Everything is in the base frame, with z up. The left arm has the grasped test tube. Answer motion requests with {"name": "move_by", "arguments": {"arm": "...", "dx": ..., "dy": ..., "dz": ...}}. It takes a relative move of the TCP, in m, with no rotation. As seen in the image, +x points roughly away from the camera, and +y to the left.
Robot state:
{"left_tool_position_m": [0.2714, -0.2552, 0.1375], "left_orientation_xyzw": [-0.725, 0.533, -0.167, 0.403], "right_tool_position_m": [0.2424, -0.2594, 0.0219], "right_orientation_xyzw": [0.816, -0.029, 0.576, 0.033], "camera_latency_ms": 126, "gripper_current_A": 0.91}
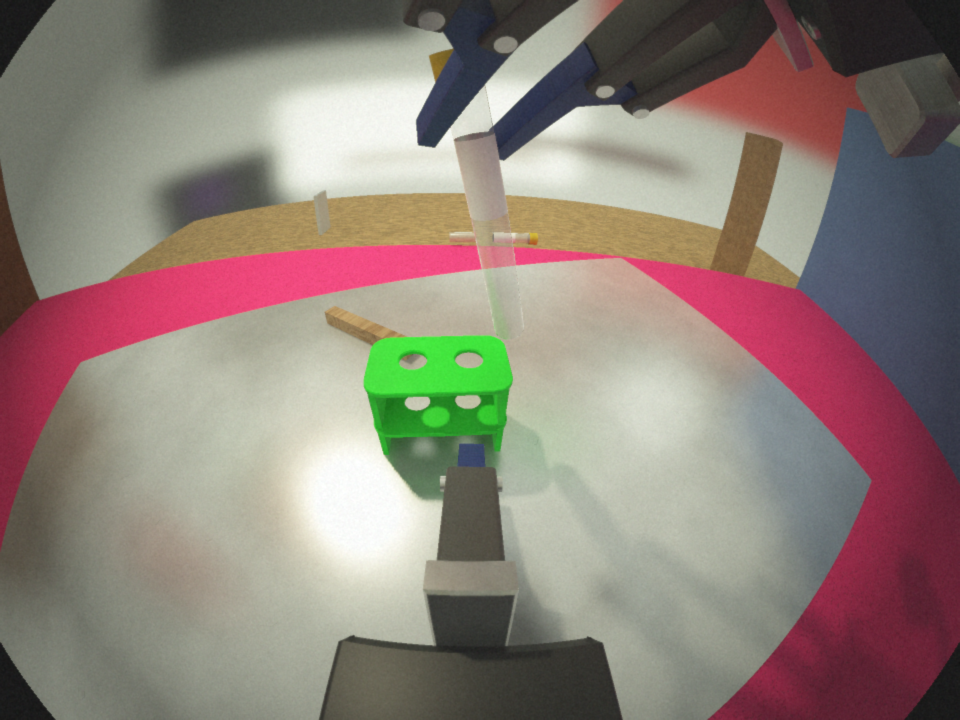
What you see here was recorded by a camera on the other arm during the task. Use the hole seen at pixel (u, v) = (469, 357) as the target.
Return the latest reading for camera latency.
126 ms
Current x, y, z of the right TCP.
[0.2424, -0.2594, 0.0219]
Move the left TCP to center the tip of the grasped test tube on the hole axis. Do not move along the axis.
{"name": "move_by", "arguments": {"arm": "left", "dx": 0.0034, "dy": 0.0160, "dz": 0.0000}}
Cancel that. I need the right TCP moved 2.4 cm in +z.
{"name": "move_by", "arguments": {"arm": "right", "dx": 0.0000, "dy": 0.0000, "dz": 0.0240}}
